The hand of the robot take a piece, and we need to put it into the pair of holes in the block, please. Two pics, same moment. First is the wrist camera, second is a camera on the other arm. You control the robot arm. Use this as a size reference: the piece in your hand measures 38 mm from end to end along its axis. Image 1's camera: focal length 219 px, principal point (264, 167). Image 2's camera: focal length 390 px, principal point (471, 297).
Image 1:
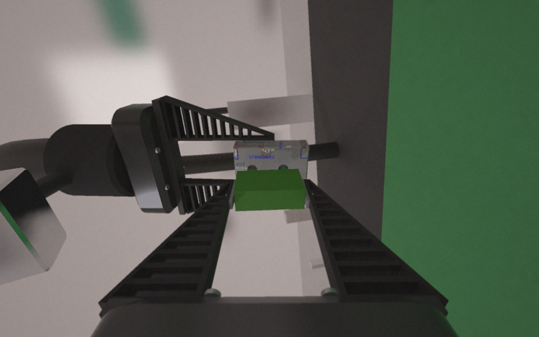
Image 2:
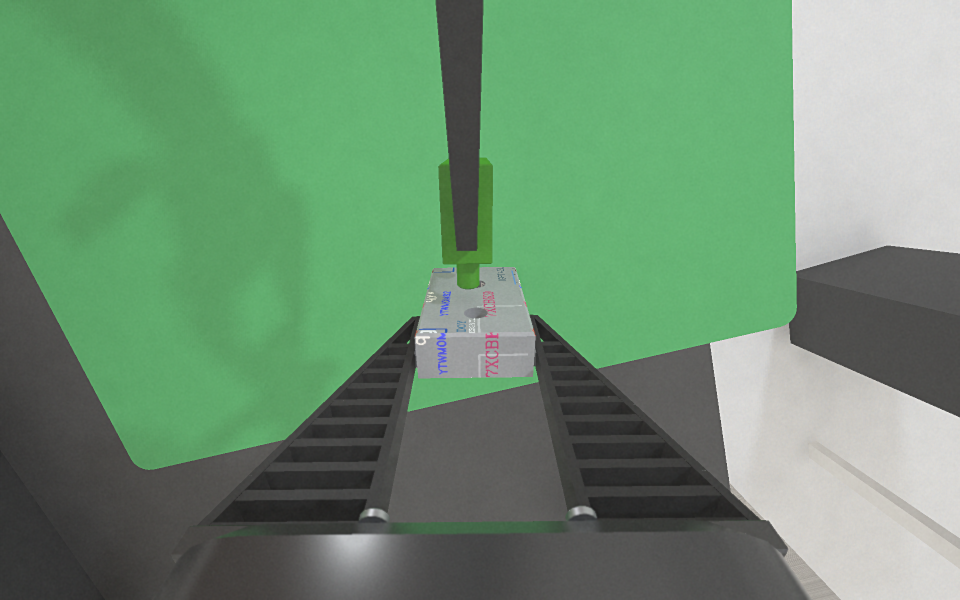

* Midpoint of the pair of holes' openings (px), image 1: (267, 169)
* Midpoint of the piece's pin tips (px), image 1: (267, 171)
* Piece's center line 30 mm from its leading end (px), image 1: (269, 193)
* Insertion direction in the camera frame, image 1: [0.02, -0.45, 0.89]
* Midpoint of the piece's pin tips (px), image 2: (468, 273)
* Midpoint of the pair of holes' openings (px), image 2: (475, 297)
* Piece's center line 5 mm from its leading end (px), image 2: (468, 260)
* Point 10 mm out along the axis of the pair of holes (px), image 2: (475, 271)
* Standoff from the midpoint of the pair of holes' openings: 9 mm
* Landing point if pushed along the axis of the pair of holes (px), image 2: (469, 297)
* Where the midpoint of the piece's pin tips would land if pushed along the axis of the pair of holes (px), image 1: (267, 166)

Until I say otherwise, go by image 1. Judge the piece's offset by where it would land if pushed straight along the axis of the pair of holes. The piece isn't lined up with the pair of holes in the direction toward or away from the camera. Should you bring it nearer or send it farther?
Farther

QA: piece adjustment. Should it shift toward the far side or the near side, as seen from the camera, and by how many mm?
Far side, 2 mm

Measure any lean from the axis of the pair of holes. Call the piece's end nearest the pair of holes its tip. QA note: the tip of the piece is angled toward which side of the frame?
Left

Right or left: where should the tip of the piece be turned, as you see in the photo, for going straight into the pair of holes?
right
